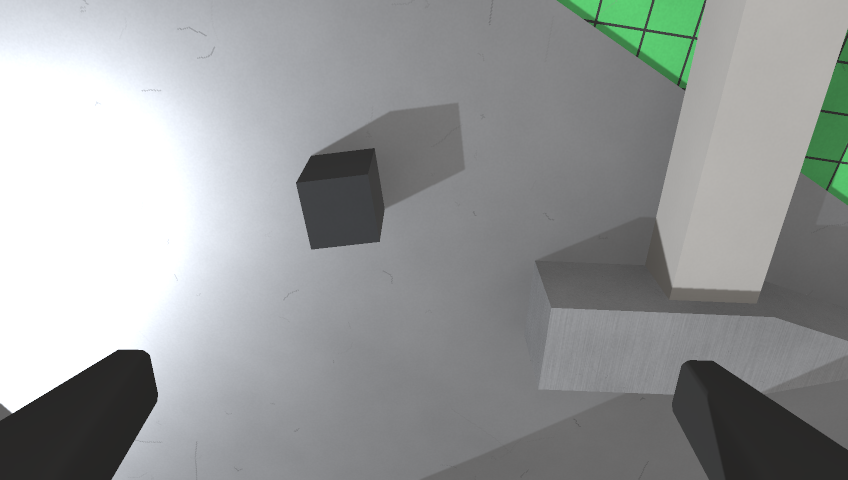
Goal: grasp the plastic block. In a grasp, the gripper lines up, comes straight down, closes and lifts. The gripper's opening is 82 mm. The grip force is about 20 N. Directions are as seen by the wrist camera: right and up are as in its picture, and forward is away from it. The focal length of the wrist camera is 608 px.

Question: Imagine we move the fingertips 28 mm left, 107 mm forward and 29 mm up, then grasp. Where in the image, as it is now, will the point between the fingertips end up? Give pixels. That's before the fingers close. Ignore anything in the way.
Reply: [337, 219]

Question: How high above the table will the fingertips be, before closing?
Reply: 5 mm

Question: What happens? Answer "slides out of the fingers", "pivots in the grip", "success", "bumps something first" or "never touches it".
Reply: success
